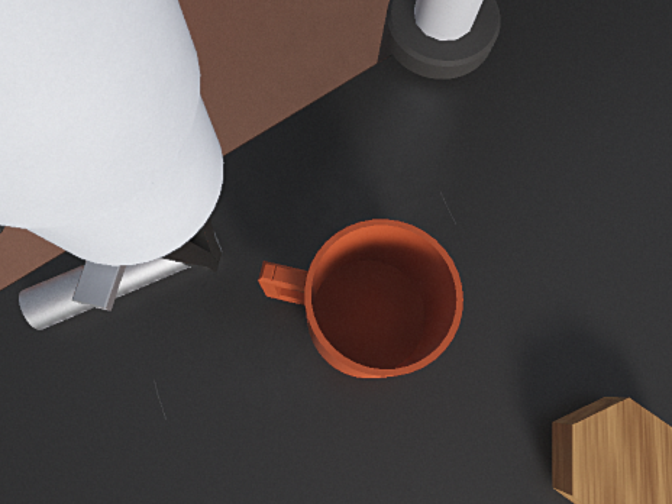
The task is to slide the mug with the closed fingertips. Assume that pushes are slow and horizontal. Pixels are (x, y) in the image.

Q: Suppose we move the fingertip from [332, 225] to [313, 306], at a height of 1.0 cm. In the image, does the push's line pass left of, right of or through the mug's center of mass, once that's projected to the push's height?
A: Left of it

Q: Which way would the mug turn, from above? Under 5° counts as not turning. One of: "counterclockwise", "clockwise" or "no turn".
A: counterclockwise
